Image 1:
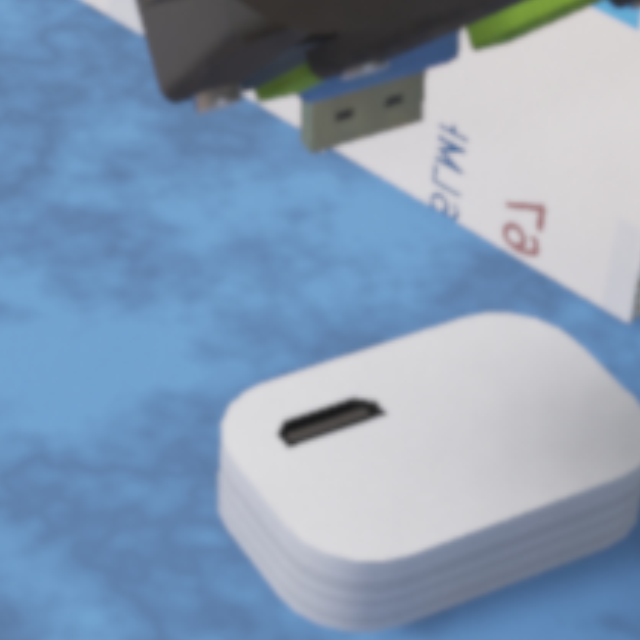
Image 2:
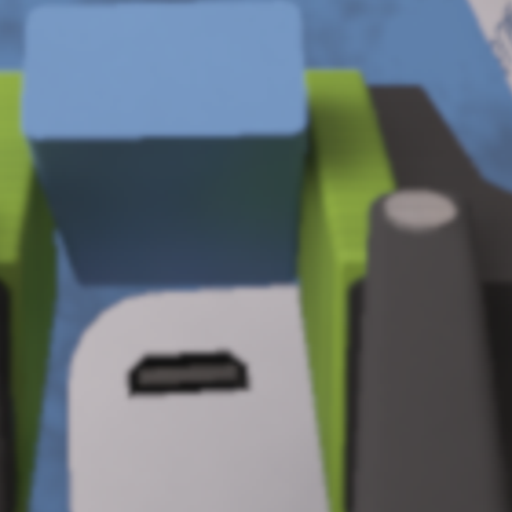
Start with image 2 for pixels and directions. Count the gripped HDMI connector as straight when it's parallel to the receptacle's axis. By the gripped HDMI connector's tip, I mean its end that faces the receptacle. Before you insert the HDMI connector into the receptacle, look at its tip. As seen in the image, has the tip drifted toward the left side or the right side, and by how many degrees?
The right side, 3 degrees
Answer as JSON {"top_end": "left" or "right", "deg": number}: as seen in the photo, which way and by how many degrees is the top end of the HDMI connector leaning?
{"top_end": "left", "deg": 3}
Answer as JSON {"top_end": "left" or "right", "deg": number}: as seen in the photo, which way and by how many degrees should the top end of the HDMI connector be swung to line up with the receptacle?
{"top_end": "right", "deg": 3}
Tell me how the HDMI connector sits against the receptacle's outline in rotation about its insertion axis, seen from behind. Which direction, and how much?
Clockwise, 3 degrees
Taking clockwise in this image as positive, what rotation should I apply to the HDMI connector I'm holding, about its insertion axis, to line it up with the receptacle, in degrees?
-3°
